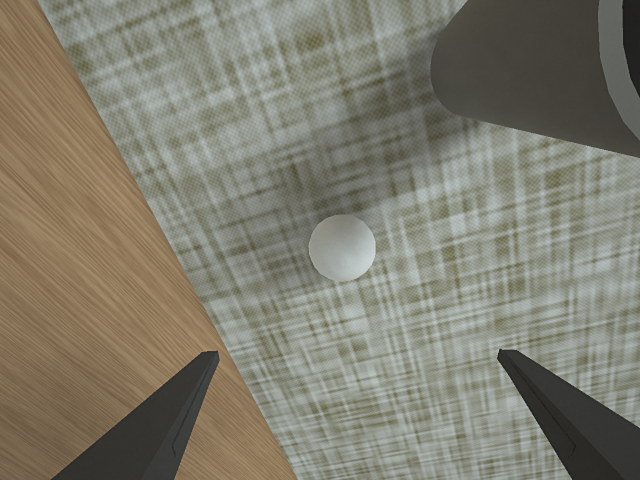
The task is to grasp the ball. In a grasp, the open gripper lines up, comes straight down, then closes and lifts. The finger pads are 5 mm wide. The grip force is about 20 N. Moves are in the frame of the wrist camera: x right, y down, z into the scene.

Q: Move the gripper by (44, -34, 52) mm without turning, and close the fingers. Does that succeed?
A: No

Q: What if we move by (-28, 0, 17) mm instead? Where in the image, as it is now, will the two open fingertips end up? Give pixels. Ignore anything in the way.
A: (165, 339) and (404, 337)

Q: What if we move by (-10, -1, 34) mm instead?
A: (222, 324) and (431, 322)

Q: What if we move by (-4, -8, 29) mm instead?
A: (232, 313) and (450, 311)
